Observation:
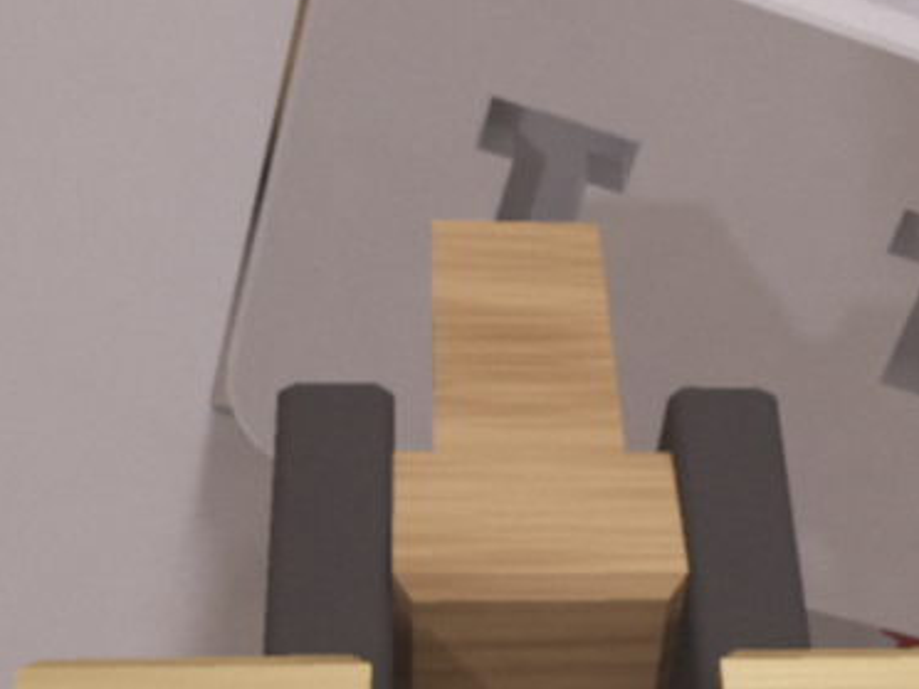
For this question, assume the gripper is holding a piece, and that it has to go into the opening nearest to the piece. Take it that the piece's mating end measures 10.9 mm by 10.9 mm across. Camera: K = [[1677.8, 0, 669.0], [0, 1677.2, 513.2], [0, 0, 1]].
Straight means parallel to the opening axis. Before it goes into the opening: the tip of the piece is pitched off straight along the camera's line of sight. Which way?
Toward the lens

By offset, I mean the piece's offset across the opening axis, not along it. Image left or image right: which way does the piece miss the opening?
Image left

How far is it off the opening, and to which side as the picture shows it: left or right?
2 mm to the left

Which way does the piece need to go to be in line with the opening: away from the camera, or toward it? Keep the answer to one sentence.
It needs to go away from the camera.

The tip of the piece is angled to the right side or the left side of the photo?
It is angled to the left side.

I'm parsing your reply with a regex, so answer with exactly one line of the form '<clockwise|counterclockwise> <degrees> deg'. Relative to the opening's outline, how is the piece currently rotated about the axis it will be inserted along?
counterclockwise 14 deg

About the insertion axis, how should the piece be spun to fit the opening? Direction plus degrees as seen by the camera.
CW 14°

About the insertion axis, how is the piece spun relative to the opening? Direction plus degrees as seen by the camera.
CCW 14°
